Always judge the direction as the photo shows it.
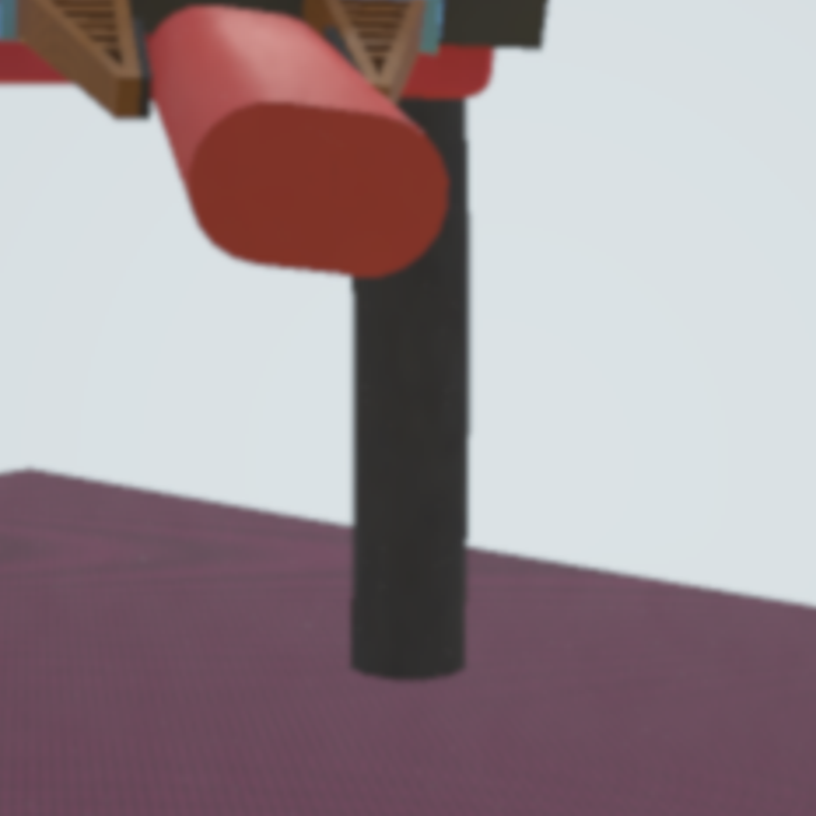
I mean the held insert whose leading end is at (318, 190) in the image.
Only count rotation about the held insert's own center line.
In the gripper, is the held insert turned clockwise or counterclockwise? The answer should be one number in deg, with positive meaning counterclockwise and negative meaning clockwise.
-5
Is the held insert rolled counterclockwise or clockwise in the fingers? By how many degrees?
5° clockwise
